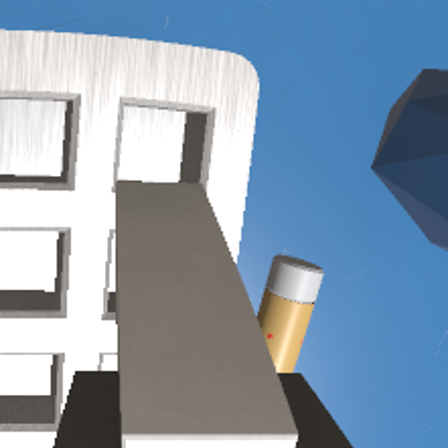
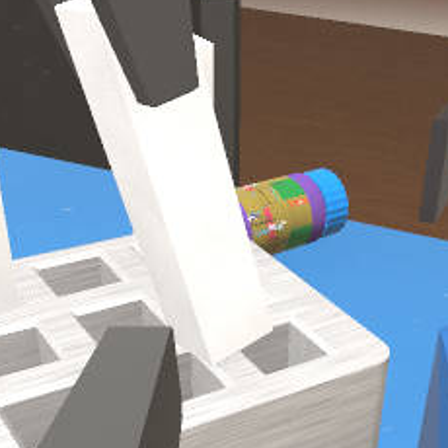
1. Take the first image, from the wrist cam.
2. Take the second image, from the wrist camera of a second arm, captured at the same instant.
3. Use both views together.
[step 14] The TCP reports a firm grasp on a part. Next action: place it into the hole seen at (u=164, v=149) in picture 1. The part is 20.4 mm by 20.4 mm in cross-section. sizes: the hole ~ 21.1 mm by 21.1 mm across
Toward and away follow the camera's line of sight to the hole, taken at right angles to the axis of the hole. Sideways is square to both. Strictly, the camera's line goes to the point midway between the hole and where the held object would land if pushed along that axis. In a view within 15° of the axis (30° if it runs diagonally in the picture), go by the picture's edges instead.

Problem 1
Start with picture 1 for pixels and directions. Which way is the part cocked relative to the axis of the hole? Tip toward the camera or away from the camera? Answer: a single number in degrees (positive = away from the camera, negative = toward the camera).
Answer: 3
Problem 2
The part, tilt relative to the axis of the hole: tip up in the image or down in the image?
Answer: Up
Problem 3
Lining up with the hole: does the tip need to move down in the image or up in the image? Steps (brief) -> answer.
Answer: Tip at [157, 220], hole at [164, 149]
Gap along the axis ≈ 6.0 mm
Pushed straight in, it lands at [151, 216]
Its miss has a component of 66.5 px down in the image
Scale that way ≈ 3.94 px/mm
Offset = 66.5 / 3.94 = 16.9 mm
Final answer: Up
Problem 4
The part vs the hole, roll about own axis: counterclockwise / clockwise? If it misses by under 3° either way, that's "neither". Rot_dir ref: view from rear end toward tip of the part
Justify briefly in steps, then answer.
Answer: Across its tip, its midline runs from [117, 220] to [197, 221]
Matched to the hole, that would run from [117, 216] to [196, 225]
So it's rolled about 6° counterclockwise
Final answer: Counterclockwise
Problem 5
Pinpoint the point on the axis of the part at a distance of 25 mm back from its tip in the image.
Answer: [165, 265]
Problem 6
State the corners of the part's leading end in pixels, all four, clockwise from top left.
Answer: [117, 182], [199, 184], [194, 257], [116, 256]
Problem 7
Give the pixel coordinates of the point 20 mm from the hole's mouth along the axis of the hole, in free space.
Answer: [187, 154]
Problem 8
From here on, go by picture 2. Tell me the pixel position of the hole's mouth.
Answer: [278, 342]
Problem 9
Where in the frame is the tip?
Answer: [223, 338]
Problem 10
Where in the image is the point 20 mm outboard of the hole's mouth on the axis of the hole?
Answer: [281, 281]
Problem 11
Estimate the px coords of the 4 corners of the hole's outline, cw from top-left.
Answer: [229, 335], [290, 317], [329, 350], [266, 370]
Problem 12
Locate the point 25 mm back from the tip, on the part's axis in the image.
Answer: [197, 257]
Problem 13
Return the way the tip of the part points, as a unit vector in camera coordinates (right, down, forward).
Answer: [0.21, 0.78, 0.59]
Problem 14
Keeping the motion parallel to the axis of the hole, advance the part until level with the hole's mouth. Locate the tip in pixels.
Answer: [223, 356]
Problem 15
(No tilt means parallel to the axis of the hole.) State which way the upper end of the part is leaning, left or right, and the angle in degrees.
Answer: Left, 15 degrees
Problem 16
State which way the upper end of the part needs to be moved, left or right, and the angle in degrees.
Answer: Right, 15 degrees
